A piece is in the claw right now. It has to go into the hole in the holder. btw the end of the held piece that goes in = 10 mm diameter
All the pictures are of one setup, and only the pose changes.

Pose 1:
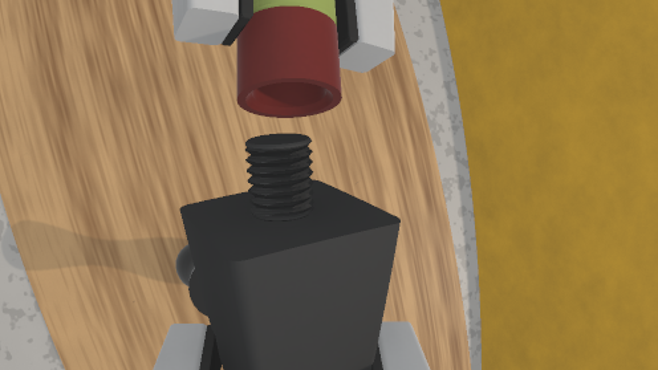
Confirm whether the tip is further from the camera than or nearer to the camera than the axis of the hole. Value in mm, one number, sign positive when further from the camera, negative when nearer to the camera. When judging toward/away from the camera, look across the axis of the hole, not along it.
-1.6
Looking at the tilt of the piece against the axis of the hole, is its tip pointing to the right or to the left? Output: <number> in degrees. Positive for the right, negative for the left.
-1
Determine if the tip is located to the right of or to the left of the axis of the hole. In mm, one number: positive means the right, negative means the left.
-1.9
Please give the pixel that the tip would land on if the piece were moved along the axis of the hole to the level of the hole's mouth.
x=276, y=96

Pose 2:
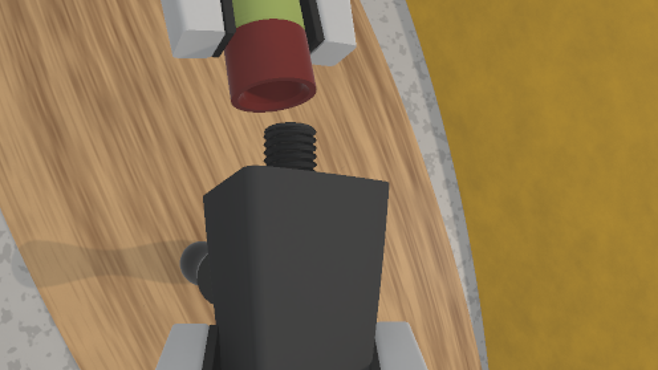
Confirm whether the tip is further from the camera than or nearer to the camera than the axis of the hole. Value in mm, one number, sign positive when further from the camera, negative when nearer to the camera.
3.0
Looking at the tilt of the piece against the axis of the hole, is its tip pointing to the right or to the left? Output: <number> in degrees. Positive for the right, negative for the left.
8
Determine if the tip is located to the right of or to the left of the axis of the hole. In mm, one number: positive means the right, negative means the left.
1.9
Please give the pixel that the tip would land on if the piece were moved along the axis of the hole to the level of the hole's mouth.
x=284, y=100

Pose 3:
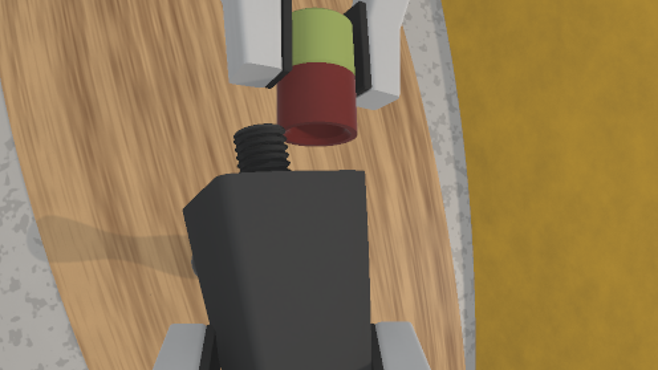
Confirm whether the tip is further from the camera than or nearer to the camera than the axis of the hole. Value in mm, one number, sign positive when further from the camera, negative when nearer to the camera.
-5.1
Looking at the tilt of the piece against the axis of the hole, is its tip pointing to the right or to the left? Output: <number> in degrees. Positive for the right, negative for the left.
-8
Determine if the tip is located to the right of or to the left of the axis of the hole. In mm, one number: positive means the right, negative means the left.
-11.1
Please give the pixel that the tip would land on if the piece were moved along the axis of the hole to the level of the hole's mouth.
x=259, y=127

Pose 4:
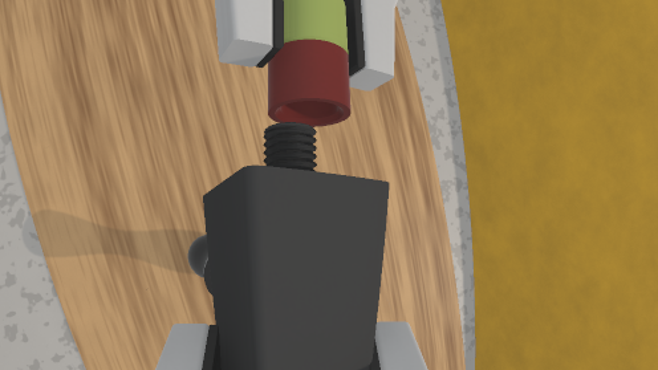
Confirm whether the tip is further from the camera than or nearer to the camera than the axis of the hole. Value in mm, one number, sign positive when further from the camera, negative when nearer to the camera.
-1.7
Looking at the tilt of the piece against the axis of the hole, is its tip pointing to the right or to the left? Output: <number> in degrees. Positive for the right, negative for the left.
0
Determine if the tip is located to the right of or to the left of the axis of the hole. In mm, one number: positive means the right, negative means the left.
-3.7
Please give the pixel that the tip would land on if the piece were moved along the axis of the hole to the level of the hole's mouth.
x=289, y=110

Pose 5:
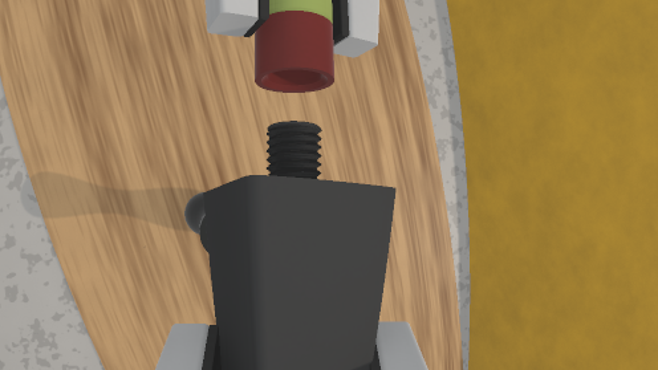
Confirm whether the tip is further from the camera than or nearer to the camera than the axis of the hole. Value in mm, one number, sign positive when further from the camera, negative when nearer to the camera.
-8.3
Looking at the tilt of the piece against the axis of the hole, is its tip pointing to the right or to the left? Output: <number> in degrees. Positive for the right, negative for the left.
1
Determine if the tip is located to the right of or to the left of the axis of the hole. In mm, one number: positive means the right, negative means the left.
-0.2
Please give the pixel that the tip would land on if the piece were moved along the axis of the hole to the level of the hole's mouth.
x=293, y=66

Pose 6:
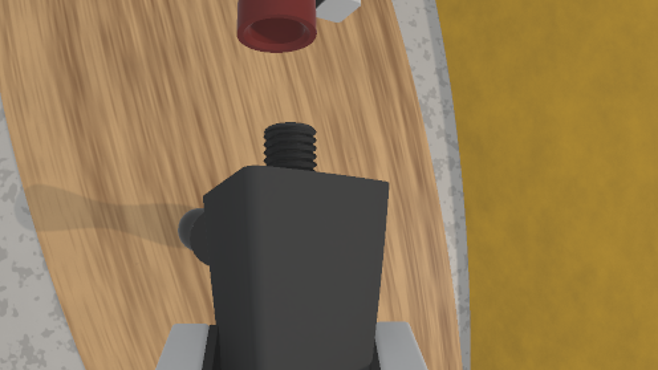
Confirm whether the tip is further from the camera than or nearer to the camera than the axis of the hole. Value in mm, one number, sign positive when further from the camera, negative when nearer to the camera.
-0.1
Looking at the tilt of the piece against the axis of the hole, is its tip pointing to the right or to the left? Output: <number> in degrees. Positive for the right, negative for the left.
0
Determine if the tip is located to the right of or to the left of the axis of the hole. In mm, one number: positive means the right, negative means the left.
2.4
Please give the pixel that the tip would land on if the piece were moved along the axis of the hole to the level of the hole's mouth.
x=289, y=34

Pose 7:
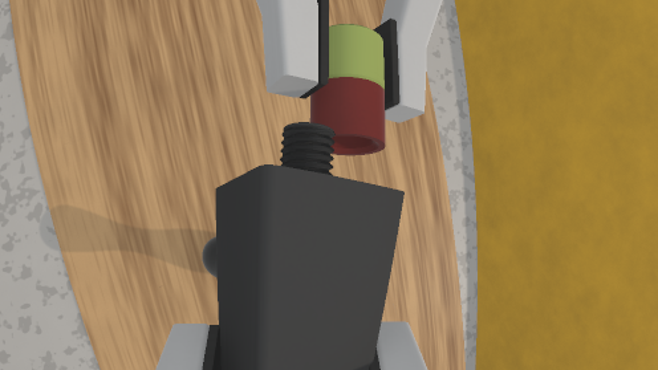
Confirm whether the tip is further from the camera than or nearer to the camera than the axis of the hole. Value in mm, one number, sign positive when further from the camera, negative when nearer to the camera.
-11.6
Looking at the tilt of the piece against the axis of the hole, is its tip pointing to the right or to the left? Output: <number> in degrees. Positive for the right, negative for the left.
3
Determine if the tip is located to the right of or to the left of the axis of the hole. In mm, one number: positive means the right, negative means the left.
-7.6
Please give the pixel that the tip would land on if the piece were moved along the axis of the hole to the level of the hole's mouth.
x=308, y=126

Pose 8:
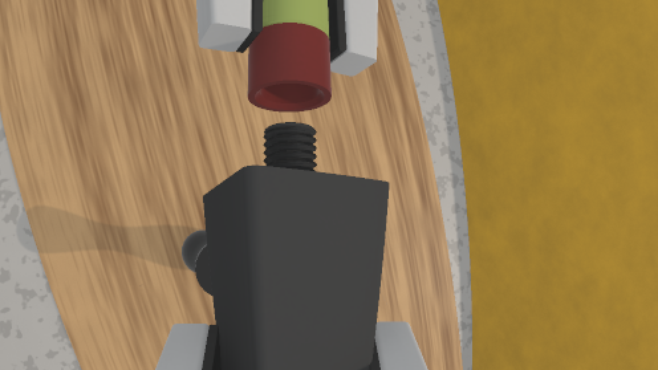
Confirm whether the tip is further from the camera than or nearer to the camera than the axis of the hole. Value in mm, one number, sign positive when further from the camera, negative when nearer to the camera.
0.0
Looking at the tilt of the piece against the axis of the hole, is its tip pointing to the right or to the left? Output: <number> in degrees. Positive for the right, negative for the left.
0
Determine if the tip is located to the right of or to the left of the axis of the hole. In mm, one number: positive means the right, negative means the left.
0.0
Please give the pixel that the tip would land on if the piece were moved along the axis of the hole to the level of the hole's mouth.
x=289, y=97
